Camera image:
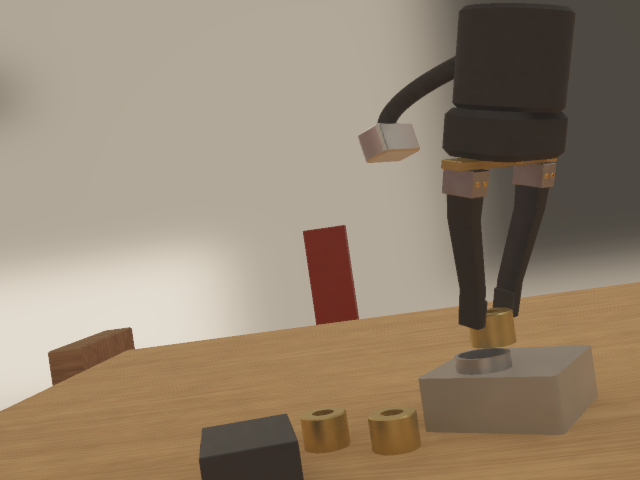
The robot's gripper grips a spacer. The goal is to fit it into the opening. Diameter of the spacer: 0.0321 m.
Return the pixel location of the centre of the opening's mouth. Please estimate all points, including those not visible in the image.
(481, 353)

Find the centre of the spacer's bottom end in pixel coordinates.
(493, 343)

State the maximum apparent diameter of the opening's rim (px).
49

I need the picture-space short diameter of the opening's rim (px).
9

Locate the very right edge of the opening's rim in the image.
(506, 351)

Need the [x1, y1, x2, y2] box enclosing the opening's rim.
[457, 348, 506, 358]

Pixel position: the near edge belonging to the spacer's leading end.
(494, 347)

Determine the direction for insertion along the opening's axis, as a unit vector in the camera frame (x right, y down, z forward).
[0.14, 0.99, 0.01]

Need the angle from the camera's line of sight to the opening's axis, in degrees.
80

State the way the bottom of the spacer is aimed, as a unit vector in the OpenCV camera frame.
[0.15, 0.99, 0.03]

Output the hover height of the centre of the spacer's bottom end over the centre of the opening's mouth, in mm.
3.3

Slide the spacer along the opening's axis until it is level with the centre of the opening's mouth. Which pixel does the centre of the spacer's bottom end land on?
(494, 348)

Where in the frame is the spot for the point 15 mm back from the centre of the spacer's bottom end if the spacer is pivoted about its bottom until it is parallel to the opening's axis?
(490, 322)

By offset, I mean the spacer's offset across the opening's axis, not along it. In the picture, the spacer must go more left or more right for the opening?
More left

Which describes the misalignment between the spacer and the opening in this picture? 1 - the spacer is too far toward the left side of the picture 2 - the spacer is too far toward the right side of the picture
2

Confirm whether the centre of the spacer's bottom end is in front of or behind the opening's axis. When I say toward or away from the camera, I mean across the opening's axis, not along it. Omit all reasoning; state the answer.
behind
